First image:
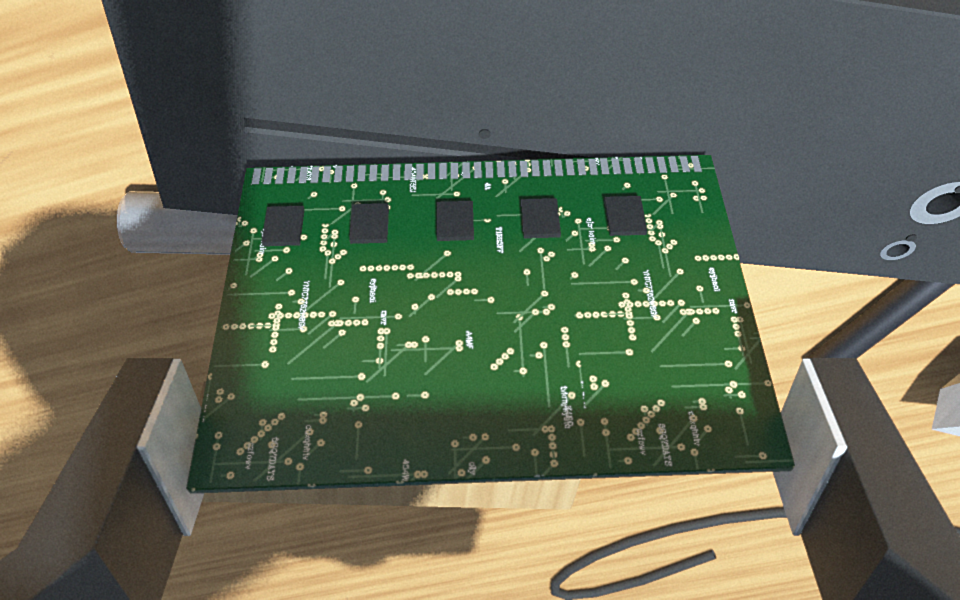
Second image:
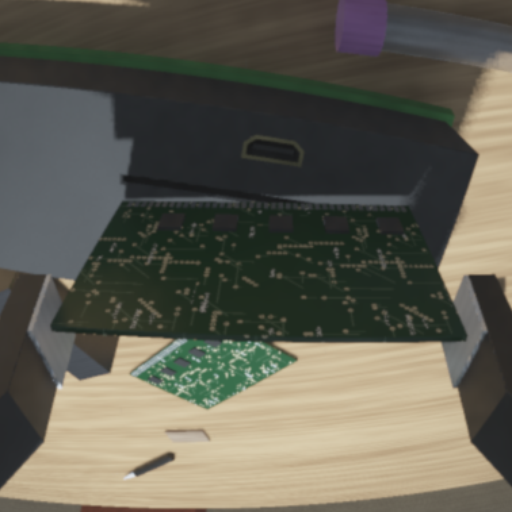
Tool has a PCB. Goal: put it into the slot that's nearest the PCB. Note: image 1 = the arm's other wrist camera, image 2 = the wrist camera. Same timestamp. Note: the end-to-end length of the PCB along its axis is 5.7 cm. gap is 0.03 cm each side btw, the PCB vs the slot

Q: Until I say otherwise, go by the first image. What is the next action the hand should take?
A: Twist the PCB 9 degrees clockwise, as seen from its rear end. Then slide it straight in.
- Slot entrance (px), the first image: x=480, y=151
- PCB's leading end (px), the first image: x=480, y=163
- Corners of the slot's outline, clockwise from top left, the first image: x=251, y=121, x=693, y=171, x=689, y=179, x=252, y=130
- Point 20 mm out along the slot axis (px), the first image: x=480, y=240
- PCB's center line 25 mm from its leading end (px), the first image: x=485, y=280
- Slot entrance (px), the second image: x=264, y=199
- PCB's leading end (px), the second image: x=264, y=204
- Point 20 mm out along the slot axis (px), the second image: x=264, y=234
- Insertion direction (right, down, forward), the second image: [0.01, -0.49, 0.87]
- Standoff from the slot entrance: 3.0 mm
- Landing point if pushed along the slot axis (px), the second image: x=264, y=199
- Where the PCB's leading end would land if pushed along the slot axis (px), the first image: x=480, y=151
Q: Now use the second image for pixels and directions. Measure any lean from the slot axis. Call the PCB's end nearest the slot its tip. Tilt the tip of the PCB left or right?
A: Left
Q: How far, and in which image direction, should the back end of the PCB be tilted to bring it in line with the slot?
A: 2° to the right
